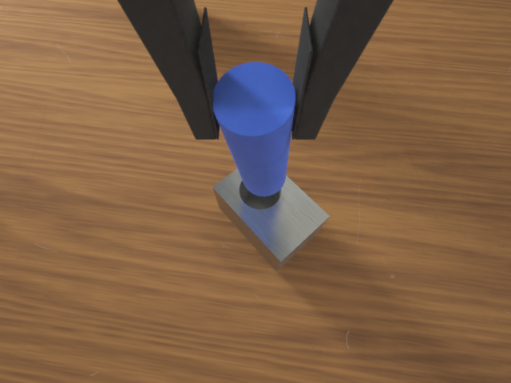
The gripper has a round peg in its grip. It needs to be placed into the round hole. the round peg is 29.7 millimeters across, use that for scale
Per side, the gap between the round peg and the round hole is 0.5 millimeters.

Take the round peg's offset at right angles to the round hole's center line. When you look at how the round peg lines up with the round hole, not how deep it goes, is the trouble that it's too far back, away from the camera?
Yes

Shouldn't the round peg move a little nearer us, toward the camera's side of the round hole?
Yes

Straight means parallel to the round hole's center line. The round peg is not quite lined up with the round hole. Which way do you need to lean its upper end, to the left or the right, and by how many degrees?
To the right, 4°

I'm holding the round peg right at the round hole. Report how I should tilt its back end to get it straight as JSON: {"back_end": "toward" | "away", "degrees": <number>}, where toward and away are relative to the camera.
{"back_end": "away", "degrees": 11}

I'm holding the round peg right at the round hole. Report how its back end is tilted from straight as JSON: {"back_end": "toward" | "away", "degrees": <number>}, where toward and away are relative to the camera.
{"back_end": "toward", "degrees": 11}

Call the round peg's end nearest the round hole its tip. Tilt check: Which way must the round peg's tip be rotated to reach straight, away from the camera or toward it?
The tip must be rotated 11° toward the camera.

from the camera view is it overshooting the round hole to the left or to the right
to the right

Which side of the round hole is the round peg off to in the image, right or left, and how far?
Right, 2 mm

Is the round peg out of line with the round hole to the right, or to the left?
right
